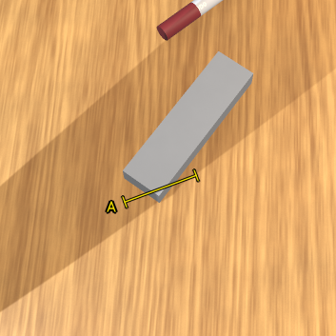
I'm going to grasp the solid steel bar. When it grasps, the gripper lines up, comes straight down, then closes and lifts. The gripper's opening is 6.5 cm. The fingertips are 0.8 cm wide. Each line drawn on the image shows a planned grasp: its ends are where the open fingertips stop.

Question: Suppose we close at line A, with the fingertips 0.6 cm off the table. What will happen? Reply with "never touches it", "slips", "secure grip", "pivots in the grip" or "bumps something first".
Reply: slips
